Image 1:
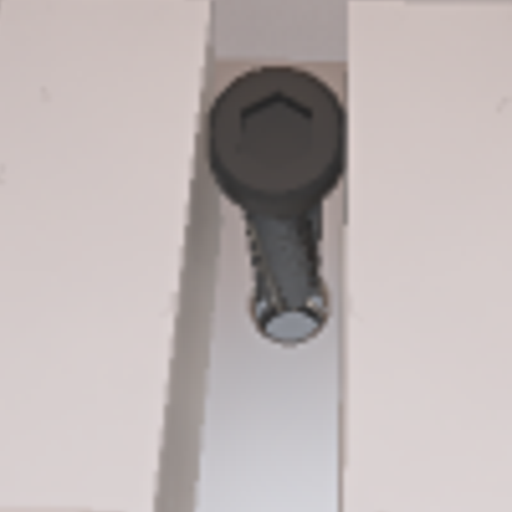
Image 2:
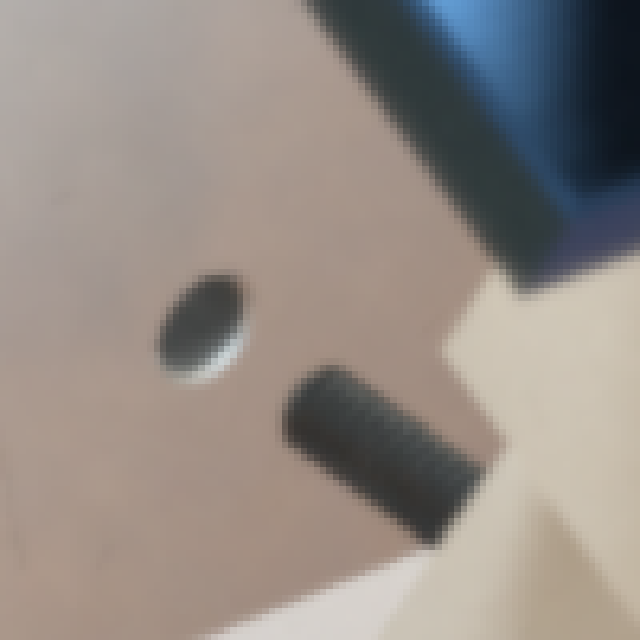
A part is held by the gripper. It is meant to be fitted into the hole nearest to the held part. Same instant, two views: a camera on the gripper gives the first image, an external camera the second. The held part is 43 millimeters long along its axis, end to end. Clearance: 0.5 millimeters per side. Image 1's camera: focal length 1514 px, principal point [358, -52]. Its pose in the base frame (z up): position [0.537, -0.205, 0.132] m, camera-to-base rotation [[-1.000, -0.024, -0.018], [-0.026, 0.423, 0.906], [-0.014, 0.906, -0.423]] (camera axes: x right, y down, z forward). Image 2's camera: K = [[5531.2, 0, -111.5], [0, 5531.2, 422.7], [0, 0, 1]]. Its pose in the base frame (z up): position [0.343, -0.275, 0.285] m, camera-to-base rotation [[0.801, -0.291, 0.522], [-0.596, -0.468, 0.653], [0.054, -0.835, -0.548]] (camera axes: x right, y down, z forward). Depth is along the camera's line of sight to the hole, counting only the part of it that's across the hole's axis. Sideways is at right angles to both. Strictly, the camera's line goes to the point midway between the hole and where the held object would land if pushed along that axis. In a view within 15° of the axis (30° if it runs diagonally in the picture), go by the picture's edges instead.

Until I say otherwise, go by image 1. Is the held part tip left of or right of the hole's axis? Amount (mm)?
0 mm

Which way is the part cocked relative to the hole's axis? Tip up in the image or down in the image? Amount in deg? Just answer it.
0°
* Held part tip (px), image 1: [287, 278]
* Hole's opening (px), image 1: [289, 302]
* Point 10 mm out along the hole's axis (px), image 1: [288, 279]
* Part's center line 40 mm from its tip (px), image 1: [277, 142]
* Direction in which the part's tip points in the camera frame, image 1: [-0.03, 0.42, 0.91]
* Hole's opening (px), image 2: [206, 328]
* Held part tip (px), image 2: [314, 405]
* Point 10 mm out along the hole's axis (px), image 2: [310, 402]
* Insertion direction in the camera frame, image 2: [-0.60, -0.47, 0.65]
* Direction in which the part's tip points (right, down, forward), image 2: [-0.60, -0.47, 0.65]
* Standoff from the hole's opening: 10 mm
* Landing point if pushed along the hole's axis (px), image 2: [206, 327]
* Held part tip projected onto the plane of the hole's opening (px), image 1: [289, 303]
